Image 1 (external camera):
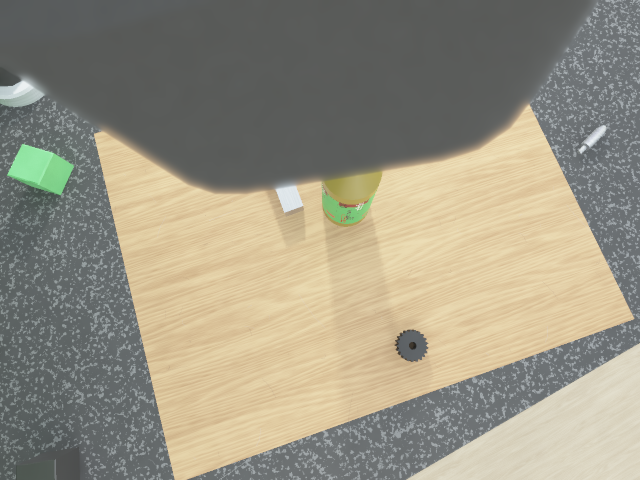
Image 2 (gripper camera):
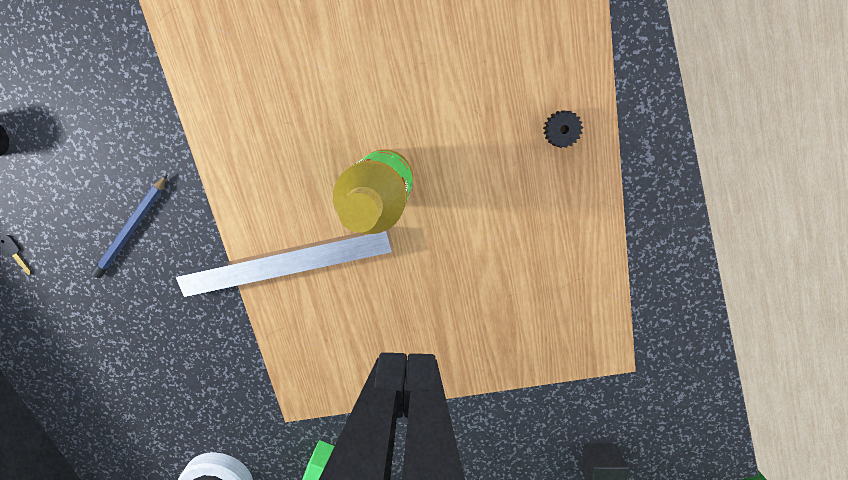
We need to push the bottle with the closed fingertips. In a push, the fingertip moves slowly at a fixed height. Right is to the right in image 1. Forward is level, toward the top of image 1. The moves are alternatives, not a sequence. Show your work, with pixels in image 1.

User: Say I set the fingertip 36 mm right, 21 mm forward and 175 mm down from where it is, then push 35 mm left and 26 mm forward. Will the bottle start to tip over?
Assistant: Center of mass: (349, 186)
Path: (379, 189) to (338, 161)
The push is 127 mm up, and the edge of the base is 28 mm past the center of mass.
Tipping takes table friction over about 0.2, and most tables have more.
Answer: Yes.

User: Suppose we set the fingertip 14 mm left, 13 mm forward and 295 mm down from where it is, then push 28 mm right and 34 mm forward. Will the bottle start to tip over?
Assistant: Center of mass: (349, 186)
Path: (321, 230) to (345, 202)
The push is 7 mm up, and the edge of the base is 28 mm past the center of mass.
Tipping takes table friction over about 4.0, and most tables have less.
Answer: No
